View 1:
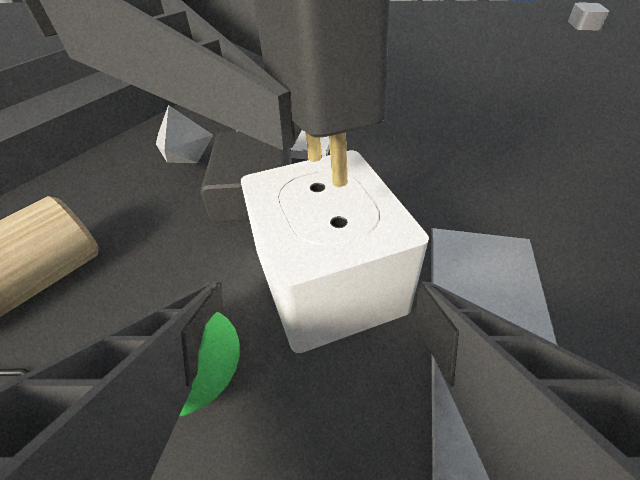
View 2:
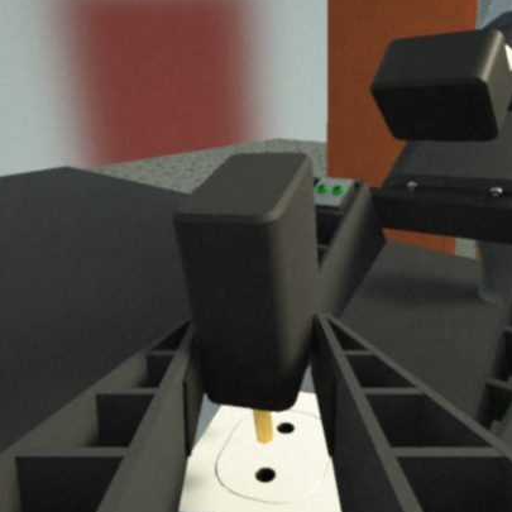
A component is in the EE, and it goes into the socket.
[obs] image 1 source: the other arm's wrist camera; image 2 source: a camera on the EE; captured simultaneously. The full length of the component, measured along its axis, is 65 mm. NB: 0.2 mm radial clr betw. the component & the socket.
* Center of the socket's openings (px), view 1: (327, 203)
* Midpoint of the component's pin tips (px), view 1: (326, 171)
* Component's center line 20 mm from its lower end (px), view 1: (321, 104)
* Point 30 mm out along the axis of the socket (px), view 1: (325, 118)
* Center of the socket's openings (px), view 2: (276, 450)
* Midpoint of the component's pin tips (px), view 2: (274, 410)
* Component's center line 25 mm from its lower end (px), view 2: (266, 334)
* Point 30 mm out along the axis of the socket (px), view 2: (272, 354)
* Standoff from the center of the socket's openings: 13 mm
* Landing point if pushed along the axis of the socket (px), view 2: (276, 450)
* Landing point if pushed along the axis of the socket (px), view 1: (327, 203)
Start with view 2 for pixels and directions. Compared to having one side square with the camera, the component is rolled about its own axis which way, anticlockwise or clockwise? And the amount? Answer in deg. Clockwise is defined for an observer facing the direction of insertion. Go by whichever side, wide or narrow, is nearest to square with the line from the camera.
19.0 degrees clockwise
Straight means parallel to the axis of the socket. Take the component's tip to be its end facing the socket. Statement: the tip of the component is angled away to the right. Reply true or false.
true
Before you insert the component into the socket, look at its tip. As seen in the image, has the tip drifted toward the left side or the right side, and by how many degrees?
The right side, 3.2 degrees
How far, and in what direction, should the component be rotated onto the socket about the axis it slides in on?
2.3 degrees clockwise
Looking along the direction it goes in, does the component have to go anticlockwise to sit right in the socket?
No
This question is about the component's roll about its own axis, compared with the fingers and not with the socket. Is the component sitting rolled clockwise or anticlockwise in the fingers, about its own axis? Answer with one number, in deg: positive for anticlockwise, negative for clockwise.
-15.7
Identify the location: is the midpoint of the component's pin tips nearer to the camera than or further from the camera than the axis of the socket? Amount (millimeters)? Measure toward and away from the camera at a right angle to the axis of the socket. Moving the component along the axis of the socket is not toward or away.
0 mm
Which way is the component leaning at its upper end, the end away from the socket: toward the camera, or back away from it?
Toward the camera
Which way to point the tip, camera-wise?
Toward the camera.
